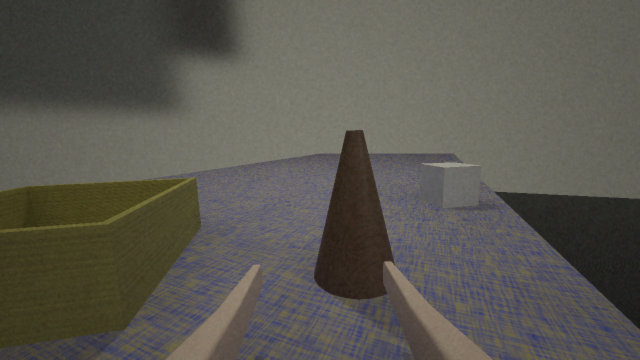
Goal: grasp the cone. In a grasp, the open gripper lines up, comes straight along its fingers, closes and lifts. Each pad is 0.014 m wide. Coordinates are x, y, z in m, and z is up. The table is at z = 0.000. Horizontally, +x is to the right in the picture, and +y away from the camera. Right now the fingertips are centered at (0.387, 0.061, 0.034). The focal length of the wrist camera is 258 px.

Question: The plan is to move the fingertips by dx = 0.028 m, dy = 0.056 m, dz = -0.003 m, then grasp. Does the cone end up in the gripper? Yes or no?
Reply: Yes
